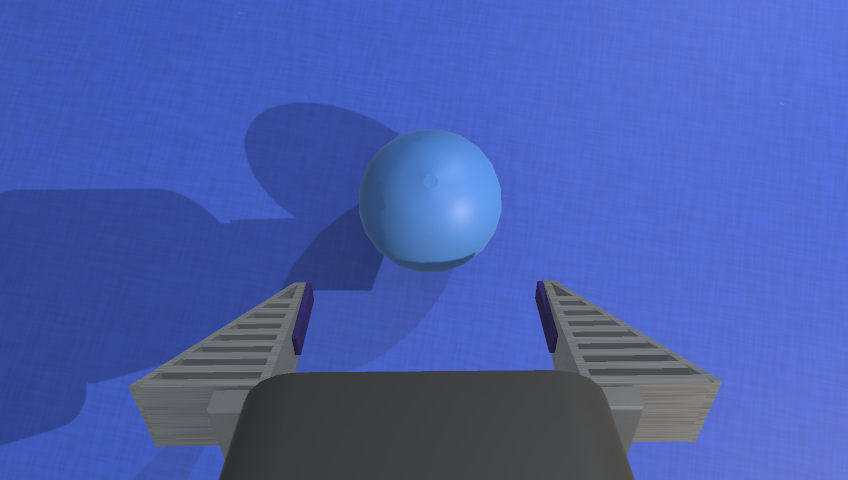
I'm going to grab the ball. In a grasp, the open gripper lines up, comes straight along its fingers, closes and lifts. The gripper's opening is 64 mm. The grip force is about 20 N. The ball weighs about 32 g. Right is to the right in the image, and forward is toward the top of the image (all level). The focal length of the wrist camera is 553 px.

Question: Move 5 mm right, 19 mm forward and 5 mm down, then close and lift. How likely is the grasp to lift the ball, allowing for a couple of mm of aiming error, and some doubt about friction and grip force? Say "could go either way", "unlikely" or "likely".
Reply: unlikely
